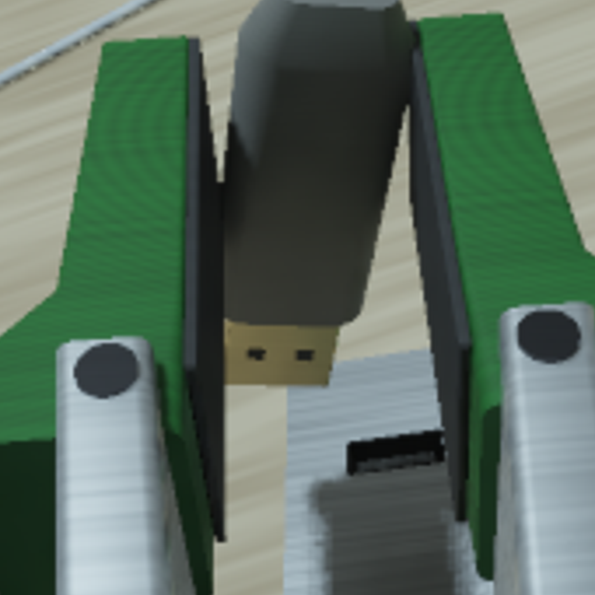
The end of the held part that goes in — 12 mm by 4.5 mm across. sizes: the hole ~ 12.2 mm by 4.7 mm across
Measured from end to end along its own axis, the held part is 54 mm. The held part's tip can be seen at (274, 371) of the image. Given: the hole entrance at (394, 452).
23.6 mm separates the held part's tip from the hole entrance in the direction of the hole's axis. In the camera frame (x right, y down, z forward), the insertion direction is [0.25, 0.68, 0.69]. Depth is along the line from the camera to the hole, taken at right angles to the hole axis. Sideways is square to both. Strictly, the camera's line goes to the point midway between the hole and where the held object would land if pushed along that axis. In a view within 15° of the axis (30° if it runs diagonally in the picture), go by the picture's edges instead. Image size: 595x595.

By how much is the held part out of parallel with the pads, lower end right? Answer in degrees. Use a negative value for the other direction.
-10

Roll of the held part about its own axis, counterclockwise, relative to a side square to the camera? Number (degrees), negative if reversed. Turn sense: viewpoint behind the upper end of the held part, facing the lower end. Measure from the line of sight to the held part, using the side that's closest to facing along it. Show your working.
Across its lower end, its midline runs from (220, 369) to (327, 372)
Square to the camera, that would run from (221, 362) to (327, 379)
So it's rolled about 9° counterclockwise
Answer: 9

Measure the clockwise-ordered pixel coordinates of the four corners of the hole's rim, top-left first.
(346, 442), (442, 428), (444, 462), (346, 476)

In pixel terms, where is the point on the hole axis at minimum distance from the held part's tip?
(348, 343)

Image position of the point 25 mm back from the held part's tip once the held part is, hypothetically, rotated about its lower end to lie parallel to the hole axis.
(204, 232)

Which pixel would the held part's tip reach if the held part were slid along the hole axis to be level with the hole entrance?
(327, 477)
